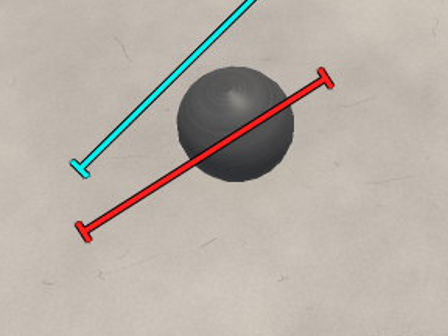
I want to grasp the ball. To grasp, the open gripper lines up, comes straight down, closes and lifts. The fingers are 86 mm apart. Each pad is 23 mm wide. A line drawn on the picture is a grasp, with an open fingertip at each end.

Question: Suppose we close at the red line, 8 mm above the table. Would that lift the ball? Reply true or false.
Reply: true
